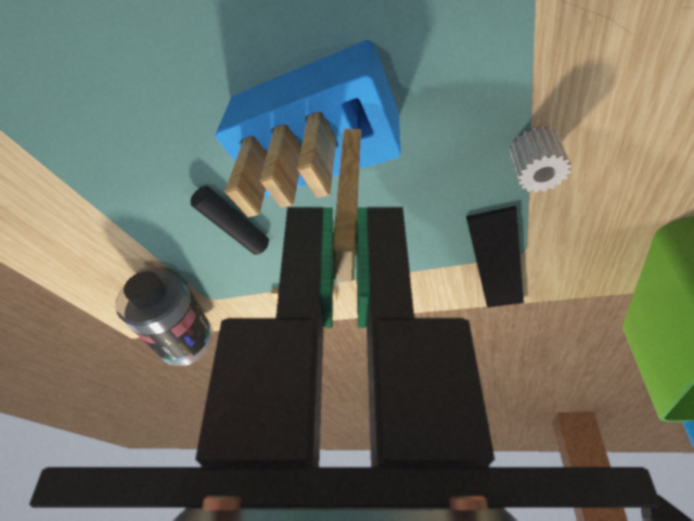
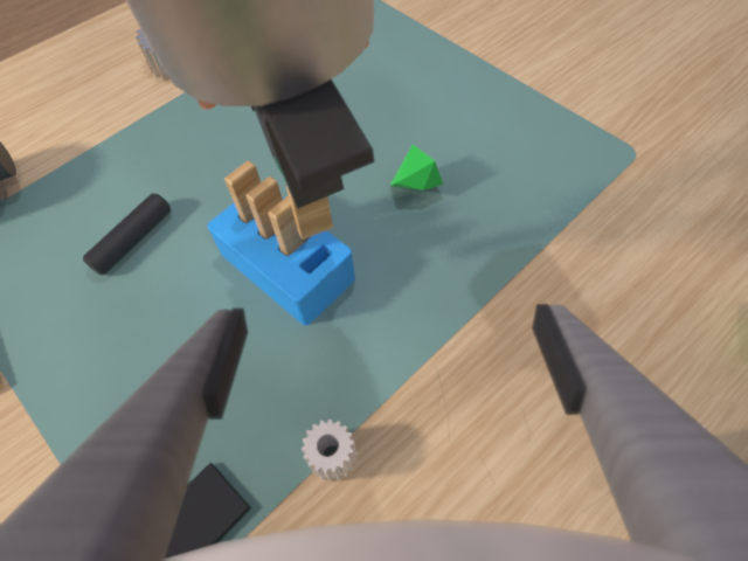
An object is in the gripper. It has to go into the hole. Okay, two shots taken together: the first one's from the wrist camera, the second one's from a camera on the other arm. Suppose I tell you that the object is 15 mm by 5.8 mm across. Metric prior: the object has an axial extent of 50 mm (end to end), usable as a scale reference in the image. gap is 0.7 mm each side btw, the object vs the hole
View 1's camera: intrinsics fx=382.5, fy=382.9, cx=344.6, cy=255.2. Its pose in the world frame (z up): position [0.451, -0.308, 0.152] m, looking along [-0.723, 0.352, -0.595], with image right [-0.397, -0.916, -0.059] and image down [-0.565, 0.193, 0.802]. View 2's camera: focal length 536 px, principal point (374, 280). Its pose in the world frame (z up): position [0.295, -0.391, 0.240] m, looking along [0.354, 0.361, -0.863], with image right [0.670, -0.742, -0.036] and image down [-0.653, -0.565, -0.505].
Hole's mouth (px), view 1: (357, 119)
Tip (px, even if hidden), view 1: (351, 146)
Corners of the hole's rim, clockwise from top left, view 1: (340, 104), (358, 97), (374, 134), (357, 139)
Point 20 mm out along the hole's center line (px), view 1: (355, 154)
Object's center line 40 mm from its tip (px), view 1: (345, 238)
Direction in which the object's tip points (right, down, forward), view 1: [0.05, -0.80, 0.60]
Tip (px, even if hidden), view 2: (315, 229)
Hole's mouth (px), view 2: (316, 258)
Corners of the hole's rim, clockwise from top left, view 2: (298, 265), (323, 243), (333, 251), (309, 274)
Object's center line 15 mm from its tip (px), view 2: (311, 209)
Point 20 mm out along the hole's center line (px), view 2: (310, 234)
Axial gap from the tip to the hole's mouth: 19.8 mm
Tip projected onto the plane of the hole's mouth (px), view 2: (321, 254)
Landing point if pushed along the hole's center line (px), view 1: (354, 112)

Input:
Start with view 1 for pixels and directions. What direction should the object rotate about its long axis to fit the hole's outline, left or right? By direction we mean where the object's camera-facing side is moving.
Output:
Left

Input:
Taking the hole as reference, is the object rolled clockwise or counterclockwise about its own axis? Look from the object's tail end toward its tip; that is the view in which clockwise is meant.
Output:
Clockwise

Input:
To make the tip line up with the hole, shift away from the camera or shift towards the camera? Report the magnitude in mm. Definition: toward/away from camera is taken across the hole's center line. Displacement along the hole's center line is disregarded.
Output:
Away, 2.9 mm

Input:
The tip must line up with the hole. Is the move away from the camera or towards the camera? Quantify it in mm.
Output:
Away, 2.9 mm

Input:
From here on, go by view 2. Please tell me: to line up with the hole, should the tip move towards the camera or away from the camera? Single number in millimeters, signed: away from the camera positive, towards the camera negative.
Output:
-1.9

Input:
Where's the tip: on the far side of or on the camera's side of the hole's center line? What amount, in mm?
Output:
Far side, 1.9 mm
